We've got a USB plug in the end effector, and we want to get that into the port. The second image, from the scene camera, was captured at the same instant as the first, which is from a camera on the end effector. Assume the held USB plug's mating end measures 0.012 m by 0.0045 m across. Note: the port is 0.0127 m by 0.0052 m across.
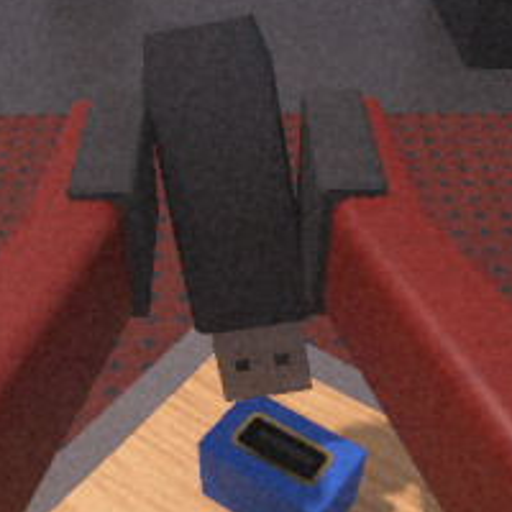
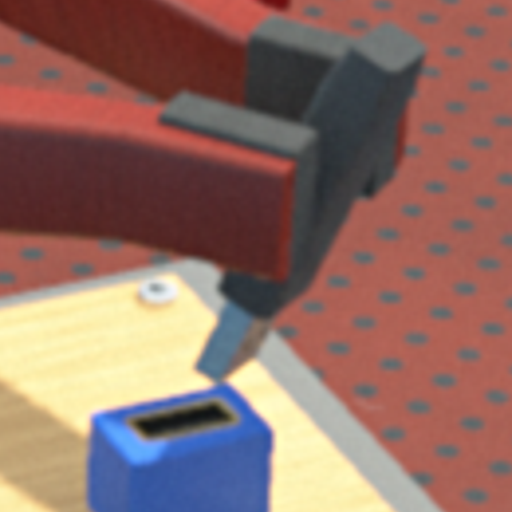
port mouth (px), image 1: (282, 448)
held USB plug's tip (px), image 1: (268, 388)
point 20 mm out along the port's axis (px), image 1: (288, 362)
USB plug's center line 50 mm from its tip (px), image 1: (199, 27)
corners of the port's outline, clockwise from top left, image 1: (256, 415), (329, 456), (309, 482), (235, 439)
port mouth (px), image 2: (182, 420)
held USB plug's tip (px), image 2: (223, 364)
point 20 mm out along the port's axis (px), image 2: (189, 288)
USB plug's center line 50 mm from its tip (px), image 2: (387, 51)
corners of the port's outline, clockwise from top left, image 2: (129, 420), (218, 401), (235, 421), (146, 440)
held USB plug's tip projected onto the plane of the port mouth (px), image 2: (219, 422)
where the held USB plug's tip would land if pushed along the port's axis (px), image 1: (266, 424)
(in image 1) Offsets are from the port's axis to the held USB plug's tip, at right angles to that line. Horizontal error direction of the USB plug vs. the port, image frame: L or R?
L
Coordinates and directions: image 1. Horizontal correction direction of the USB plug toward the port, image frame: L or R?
R
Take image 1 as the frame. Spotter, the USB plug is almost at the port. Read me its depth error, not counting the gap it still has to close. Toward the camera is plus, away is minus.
-4.1 mm
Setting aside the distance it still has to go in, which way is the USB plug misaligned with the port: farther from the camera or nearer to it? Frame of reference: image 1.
Farther
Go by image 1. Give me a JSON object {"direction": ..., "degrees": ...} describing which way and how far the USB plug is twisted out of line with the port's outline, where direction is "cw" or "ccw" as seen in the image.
{"direction": "ccw", "degrees": 37}
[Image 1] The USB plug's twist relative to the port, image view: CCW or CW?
CCW
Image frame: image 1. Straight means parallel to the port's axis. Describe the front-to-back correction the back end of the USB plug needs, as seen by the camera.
Leaning toward the camera
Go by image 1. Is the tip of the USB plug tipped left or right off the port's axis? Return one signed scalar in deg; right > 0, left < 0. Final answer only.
11
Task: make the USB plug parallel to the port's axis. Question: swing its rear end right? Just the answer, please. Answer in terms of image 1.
yes
